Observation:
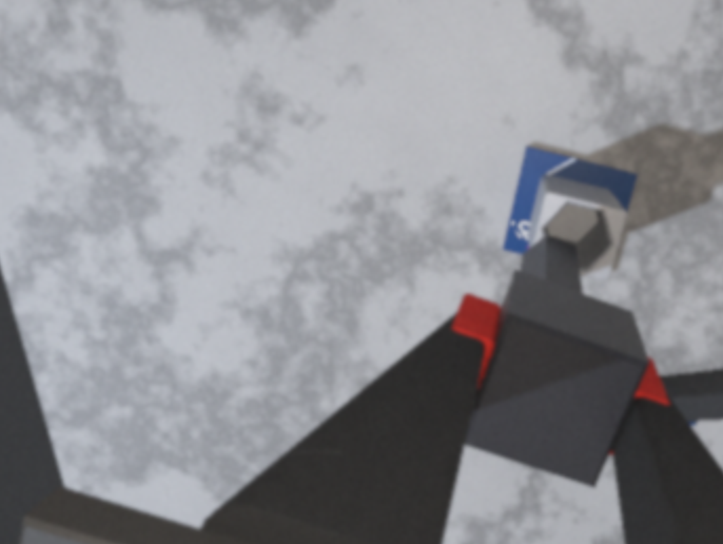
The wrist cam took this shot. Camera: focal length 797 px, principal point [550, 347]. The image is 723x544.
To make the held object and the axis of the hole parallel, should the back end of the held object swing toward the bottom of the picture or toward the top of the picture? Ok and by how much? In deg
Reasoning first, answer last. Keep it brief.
Leading end at [551, 264]
50 mm back along its center line: [552, 312]
If it were straight, that would be at [558, 310]
The difference has a component of 2.8 px toward the bottom of the picture
At about 4.04 px/mm, that's 2.8 / 4.04 = 0.7 mm
Its back end leans asin(0.7 / 50) = 1° that way, so its leading end points toward the top of the picture
Answer: 1° up
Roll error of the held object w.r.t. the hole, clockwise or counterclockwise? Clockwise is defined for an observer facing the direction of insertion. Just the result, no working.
clockwise
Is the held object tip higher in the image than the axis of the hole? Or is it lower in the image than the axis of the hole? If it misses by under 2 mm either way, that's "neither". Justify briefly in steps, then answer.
Leading end at [551, 264], hole at [577, 237]
Gap along the axis ≈ 8.5 mm
Pushed straight in, it lands at [550, 258]
Its miss has a component of 20.8 px toward the bottom of the picture
Scale that way ≈ 3.22 px/mm
Offset = 20.8 / 3.22 = 6.5 mm
Answer: lower
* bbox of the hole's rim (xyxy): [545, 204, 610, 269]
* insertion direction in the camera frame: [-0.03, -0.32, 0.95]
